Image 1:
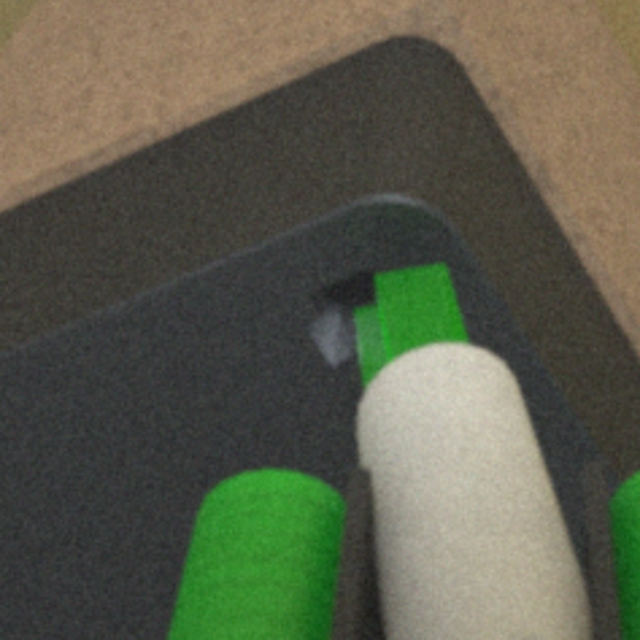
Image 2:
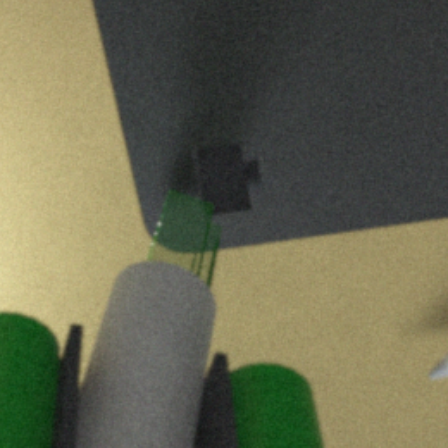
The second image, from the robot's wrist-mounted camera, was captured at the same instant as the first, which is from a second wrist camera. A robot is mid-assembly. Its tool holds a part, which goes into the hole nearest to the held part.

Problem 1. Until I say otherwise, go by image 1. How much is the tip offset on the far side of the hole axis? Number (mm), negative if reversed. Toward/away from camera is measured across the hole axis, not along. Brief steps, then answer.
Image 1: tip at [414, 321], hole at [369, 325]
Image 2: tip at [182, 223], hole at [221, 180]
Let g be the gap along the axis, d the offset away from image 1's camera, and s the offset to the right in image 1
s ≈ 4.3 mm
In image 1 it looks -0.7 mm out along the axis: 0.68 g + 0.74 d - 0.02 s = -0.7
In image 2 it looks 5.3 mm out along the axis: 0.62 g - 0.67 d - 0.4 s = 5.3
Solving: g = 5.2 mm, d = -5.6 mm
Answer: -5.6
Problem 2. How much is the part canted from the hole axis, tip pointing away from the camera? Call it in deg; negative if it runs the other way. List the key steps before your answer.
Tip at [414, 321]
30 mm back along its center line: [473, 566]
If it were straight, that would be at [393, 610]
The difference has a component of 41.0 px closer to the camera
At about 9.71 px/mm, that's 41.0 / 9.71 = 4.2 mm
Its rear end leans asin(4.2 / 30) = 8° that way, so its tip points farther from the camera
Answer: 8
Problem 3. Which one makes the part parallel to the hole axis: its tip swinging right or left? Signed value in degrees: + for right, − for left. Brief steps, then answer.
Tip at [414, 321]
30 mm back along its center line: [473, 566]
If it were straight, that would be at [393, 610]
The difference has a component of 74.8 px right
At about 13.57 px/mm, that's 74.8 / 13.57 = 5.5 mm
Its rear end leans asin(5.5 / 30) = 11° that way, so its tip points left
Answer: 11
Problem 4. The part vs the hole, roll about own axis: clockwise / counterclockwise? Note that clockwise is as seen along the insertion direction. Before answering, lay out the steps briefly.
Across its tip, its midline runs from [367, 329] to [460, 313]
Matched to the hole, that would run from [373, 345] to [454, 297]
So it's rolled about 25° clockwise
Answer: Clockwise
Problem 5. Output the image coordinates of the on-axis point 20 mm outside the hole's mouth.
[350, 491]
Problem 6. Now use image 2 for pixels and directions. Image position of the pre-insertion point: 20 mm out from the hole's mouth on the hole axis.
[236, 281]
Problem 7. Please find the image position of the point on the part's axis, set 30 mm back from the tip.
[135, 410]
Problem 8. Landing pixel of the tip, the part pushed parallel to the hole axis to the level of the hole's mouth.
[180, 199]
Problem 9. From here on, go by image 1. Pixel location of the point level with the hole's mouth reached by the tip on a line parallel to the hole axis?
[417, 283]
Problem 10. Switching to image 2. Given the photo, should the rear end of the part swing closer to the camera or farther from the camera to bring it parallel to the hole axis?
Closer
